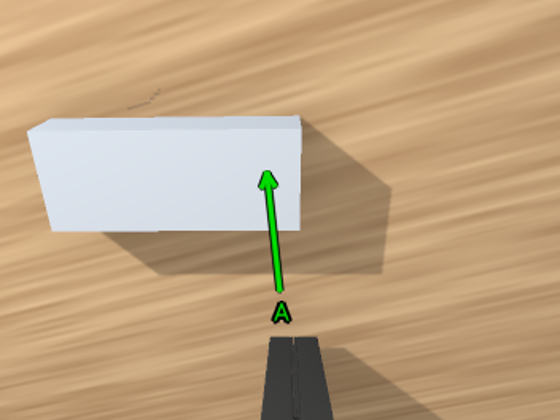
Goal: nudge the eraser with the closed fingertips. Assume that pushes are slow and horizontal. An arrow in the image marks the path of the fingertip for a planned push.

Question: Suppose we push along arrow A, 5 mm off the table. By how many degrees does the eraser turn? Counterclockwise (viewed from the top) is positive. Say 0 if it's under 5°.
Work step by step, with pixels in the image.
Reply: The push goes from [279, 290] to [266, 173].
In the image, it goes mostly up.
The center of mass is at [174, 174].
The push's line passes right of the center of mass.
Pushing up, right of the center of mass, turns it counterclockwise.
Answer: 32
